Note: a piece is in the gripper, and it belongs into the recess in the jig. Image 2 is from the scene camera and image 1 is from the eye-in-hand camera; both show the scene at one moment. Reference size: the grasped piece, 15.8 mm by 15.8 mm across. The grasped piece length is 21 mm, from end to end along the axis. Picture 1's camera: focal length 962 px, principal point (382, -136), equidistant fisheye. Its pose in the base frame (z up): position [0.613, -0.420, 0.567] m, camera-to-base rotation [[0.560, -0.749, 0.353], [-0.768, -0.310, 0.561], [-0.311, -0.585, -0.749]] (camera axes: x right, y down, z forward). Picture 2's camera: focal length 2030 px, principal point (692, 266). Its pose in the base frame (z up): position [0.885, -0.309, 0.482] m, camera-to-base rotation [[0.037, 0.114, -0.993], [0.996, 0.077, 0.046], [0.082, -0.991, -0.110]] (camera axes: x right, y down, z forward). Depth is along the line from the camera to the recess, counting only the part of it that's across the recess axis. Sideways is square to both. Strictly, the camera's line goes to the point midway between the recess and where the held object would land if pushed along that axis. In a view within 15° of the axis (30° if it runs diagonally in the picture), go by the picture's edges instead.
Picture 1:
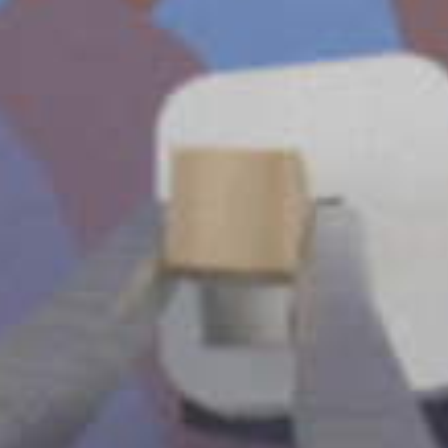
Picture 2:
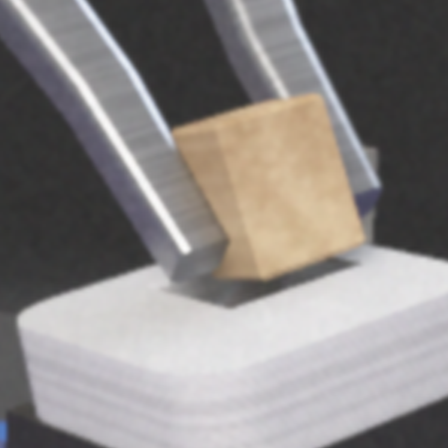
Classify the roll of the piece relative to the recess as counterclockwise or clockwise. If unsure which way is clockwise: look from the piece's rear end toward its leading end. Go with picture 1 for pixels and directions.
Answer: Clockwise
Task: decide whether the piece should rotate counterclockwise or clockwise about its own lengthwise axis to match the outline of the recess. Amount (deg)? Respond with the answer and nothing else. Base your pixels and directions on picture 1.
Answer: Counterclockwise, 7°
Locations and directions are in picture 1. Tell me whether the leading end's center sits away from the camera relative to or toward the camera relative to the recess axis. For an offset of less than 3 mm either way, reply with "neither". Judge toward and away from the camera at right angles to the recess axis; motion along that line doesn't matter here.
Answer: Away
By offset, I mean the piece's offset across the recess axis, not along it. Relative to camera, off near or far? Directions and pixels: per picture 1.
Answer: Far
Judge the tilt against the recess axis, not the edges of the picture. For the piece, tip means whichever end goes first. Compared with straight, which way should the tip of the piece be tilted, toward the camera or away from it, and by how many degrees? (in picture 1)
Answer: Toward the camera, 10°
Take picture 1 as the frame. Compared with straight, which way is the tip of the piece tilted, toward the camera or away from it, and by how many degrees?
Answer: Away from the camera, 10°
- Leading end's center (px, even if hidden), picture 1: (253, 232)
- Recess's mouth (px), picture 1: (274, 273)
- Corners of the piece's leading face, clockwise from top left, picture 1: (205, 181), (305, 184), (303, 284), (200, 280)
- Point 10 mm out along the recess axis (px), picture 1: (262, 253)
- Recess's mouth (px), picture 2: (254, 274)
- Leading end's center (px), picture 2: (290, 263)
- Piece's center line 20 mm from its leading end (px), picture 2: (246, 121)
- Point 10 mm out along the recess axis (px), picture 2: (241, 204)
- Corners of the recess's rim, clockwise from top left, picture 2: (152, 285), (274, 245), (356, 264), (231, 307)
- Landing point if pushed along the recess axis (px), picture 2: (292, 276)
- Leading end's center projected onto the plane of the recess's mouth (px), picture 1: (255, 236)
